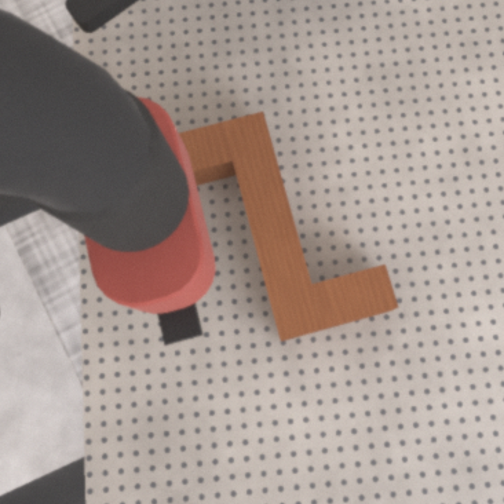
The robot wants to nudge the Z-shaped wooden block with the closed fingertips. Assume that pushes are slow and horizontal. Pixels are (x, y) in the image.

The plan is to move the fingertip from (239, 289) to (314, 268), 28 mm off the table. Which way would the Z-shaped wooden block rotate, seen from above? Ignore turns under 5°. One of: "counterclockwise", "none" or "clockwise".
counterclockwise
